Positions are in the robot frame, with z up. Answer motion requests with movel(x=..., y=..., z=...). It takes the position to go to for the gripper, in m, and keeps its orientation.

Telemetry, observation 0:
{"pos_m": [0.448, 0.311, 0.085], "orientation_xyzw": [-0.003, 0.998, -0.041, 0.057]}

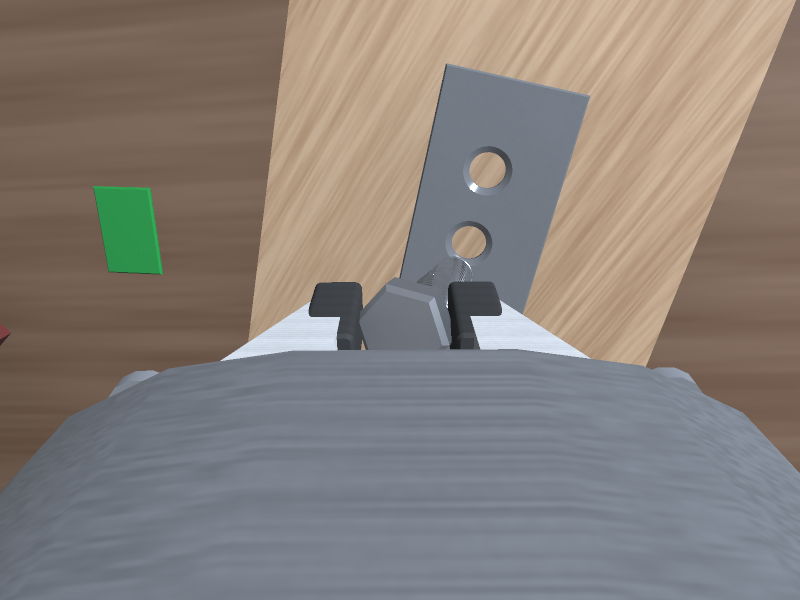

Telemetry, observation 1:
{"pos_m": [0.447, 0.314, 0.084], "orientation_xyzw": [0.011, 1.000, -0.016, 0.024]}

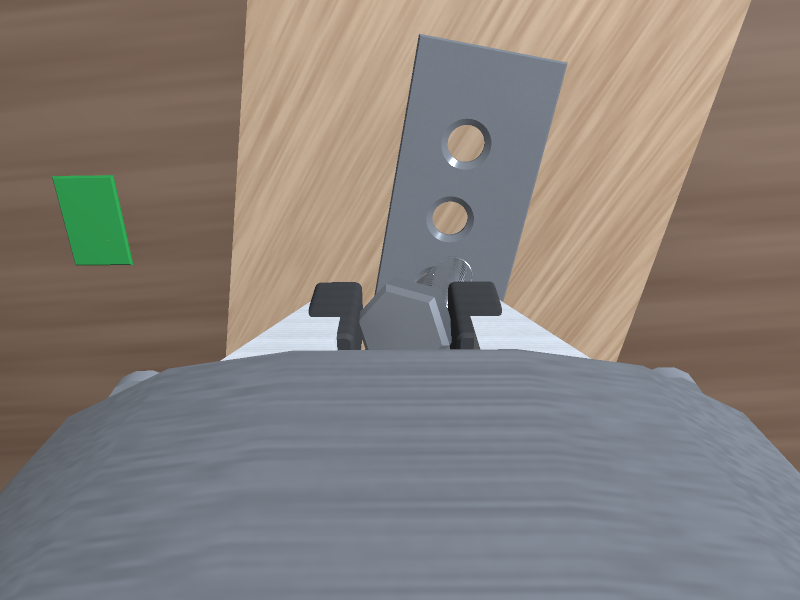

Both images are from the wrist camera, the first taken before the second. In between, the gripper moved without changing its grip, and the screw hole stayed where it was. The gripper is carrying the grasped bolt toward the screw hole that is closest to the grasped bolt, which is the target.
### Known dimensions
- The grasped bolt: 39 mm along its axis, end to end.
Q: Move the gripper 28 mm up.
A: movel(x=0.447, y=0.314, z=0.112)

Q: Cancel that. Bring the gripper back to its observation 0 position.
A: movel(x=0.448, y=0.311, z=0.085)

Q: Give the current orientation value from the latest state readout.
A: [0.011, 1.000, -0.016, 0.024]
